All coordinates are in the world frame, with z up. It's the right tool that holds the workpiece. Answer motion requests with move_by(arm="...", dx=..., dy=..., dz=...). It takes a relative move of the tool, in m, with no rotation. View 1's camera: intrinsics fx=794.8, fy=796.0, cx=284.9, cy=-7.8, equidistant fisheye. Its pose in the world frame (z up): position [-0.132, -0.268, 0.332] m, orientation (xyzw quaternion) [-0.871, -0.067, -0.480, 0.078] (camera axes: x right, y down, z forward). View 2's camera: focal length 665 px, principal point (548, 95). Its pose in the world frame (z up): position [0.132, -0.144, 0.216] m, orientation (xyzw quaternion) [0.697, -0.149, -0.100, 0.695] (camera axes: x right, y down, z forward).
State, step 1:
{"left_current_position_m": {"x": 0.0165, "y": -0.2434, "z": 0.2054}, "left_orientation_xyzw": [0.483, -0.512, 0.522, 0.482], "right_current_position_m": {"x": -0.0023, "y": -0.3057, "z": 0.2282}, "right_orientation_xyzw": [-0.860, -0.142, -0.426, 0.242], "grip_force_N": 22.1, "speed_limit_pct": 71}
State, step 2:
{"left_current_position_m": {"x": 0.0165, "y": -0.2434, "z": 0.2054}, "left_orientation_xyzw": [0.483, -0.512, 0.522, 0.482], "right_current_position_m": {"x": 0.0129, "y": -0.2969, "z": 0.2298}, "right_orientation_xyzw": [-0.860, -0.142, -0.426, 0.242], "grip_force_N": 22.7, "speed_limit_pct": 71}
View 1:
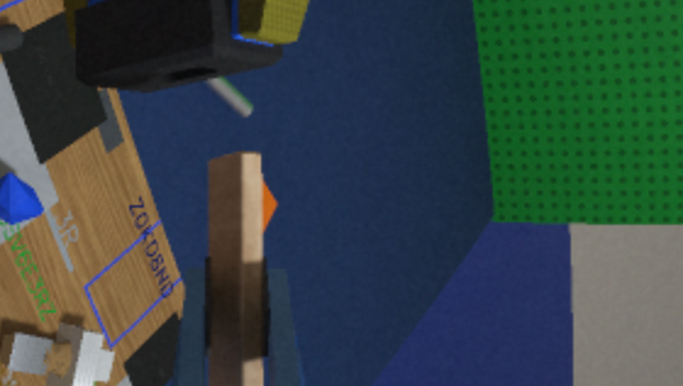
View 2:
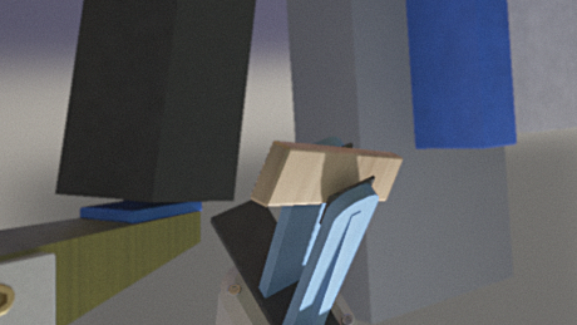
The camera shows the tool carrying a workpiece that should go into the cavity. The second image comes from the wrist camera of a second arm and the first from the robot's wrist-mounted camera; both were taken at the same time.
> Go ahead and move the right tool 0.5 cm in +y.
move_by(arm="right", dx=0.0000, dy=0.0050, dz=0.0000)
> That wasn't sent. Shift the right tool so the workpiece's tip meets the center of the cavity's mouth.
move_by(arm="right", dx=0.0027, dy=0.0186, dz=-0.0189)
